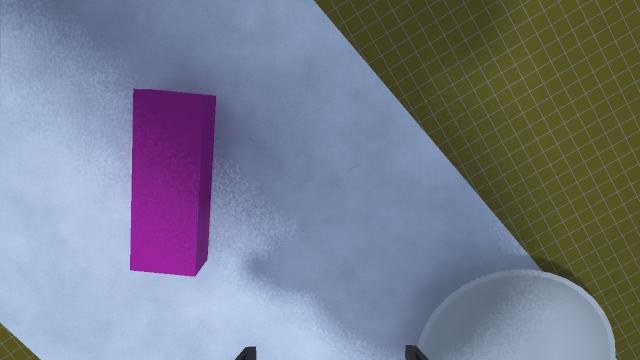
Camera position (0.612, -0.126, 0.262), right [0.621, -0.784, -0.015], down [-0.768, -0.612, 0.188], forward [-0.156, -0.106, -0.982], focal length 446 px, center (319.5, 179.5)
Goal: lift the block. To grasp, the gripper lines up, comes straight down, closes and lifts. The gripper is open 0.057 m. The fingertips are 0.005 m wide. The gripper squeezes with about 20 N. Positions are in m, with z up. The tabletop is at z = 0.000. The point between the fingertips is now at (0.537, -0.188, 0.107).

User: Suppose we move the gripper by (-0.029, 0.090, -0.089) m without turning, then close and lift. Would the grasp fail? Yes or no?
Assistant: No

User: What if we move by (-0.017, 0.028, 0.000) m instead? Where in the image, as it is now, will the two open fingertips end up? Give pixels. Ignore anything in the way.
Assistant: (172, 341) and (321, 340)
